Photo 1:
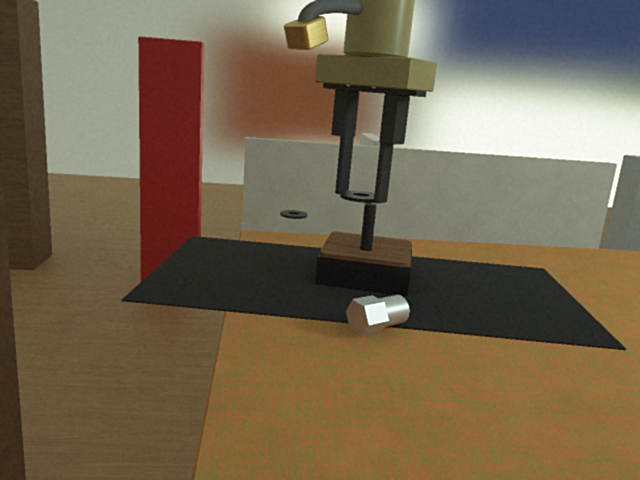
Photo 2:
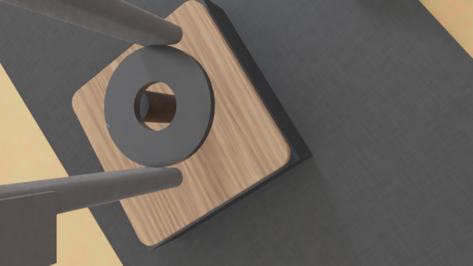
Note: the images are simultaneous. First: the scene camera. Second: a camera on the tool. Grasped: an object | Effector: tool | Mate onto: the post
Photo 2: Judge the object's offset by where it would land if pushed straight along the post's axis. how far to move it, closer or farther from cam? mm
farther, 18.2 mm

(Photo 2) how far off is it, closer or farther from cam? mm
closer, 18.2 mm

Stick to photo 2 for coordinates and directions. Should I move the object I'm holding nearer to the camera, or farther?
I should move it farther.
